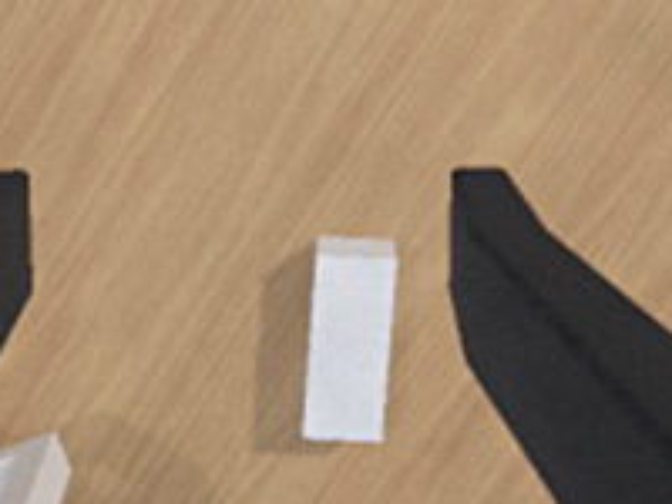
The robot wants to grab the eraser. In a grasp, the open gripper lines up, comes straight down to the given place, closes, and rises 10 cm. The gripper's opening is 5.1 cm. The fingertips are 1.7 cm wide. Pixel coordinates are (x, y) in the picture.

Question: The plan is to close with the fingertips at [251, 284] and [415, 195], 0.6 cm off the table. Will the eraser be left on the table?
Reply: Yes.
